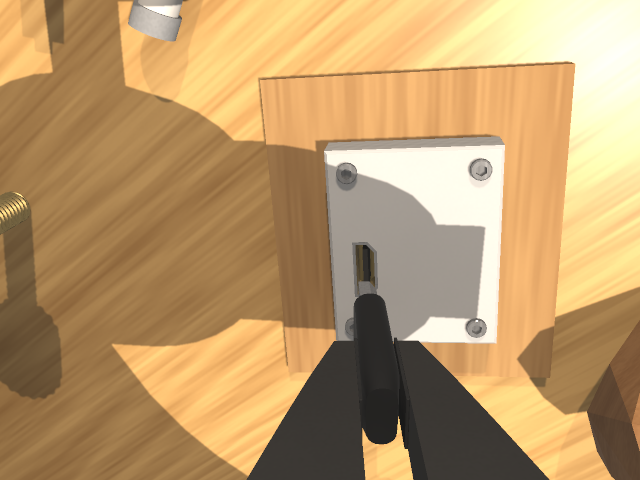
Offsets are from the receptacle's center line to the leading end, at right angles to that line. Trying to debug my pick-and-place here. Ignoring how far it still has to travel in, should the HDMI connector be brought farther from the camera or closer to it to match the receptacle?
Closer
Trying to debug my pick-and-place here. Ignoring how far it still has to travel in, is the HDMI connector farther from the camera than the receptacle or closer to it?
Farther
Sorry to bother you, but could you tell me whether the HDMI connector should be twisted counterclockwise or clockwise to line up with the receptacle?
Counterclockwise
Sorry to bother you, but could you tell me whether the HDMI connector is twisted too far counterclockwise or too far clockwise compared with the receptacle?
Clockwise
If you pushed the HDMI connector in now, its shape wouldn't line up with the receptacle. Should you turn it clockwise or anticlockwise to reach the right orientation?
Turn it anticlockwise.
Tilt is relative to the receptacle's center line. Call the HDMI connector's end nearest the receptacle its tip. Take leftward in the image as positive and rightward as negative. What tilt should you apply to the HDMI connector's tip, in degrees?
-6.9°
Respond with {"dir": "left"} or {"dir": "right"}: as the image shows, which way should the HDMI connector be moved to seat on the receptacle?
{"dir": "left"}
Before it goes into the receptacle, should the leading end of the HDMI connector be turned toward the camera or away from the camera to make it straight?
toward
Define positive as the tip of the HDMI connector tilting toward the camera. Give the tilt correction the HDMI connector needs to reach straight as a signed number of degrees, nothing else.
2.3
